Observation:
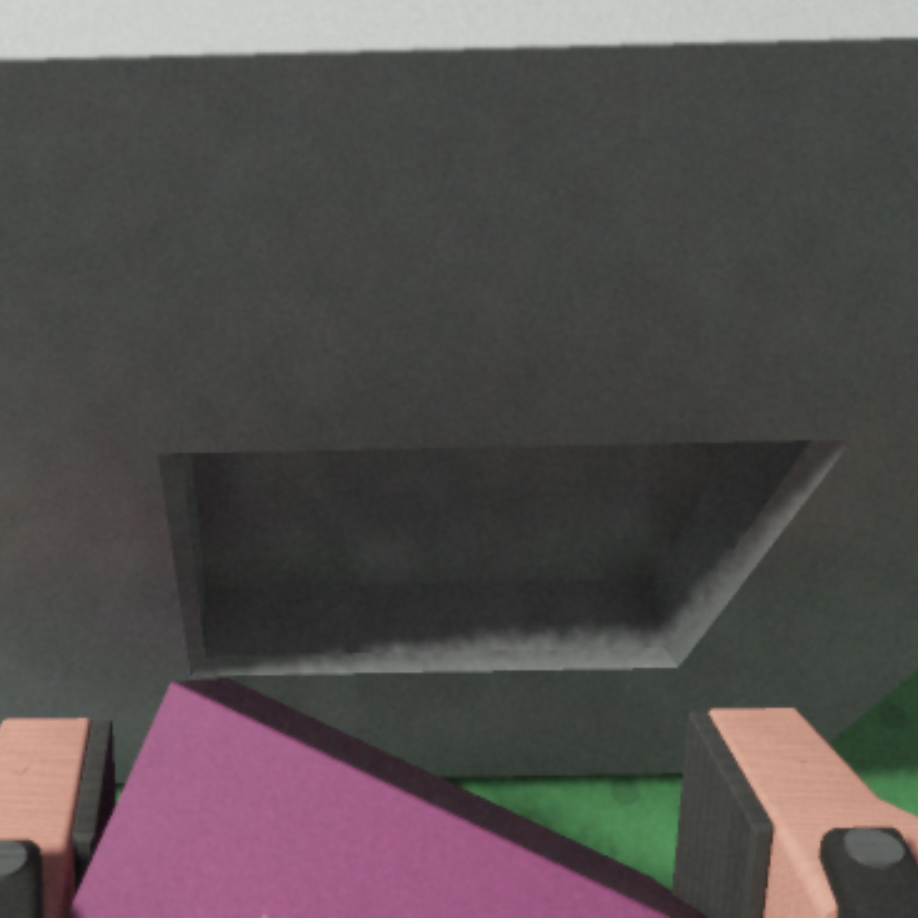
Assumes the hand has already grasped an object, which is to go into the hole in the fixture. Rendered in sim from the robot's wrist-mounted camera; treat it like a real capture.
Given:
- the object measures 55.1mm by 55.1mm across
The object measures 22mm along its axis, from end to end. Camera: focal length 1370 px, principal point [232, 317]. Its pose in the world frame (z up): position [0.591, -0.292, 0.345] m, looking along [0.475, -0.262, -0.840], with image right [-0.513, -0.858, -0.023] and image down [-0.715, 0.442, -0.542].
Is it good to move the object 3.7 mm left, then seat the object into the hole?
Not yet. That move goes the wrong way. Tilt the object's tail end 28 degrees right and 16 degrees to the near side, pivoting on its leading end. Move the object 3.7 mm right. Then push it straight in.

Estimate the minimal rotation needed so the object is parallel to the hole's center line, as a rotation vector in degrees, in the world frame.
[9, 16, 26]

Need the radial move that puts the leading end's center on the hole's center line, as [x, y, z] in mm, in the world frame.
[-1.9, -3.3, -0.5]

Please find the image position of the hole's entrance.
[462, 579]

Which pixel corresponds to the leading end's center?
[449, 794]

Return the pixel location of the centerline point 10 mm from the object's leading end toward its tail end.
[411, 889]

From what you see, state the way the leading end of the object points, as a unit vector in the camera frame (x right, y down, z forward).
[0.41, -0.89, 0.19]

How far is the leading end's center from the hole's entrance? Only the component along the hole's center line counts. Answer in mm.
23.3 mm

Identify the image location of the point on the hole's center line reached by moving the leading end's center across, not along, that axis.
[486, 794]

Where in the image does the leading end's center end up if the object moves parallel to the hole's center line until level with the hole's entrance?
[428, 578]

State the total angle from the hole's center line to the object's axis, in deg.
32 degrees
